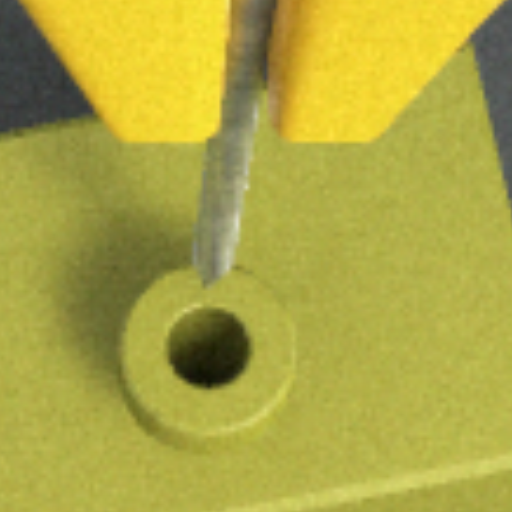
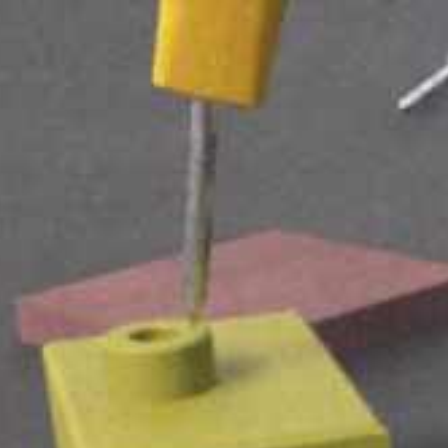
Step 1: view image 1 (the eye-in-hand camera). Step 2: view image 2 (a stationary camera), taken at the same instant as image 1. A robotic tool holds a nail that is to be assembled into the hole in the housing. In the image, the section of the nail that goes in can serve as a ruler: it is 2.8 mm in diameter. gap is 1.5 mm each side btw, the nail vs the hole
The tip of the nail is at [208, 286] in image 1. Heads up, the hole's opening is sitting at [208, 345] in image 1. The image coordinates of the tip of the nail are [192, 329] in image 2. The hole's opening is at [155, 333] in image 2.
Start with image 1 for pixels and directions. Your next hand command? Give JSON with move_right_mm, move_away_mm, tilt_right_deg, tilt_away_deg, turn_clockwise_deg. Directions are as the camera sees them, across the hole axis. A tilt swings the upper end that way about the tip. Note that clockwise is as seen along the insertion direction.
{"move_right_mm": 0.6, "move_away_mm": -4.1, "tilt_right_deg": 0, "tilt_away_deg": -11, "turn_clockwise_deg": 0}
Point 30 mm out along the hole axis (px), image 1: [229, 201]
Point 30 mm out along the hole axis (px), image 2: [118, 57]
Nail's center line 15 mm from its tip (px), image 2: [200, 195]
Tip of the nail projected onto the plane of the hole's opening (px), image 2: [192, 330]
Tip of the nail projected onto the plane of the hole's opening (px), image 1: [208, 287]
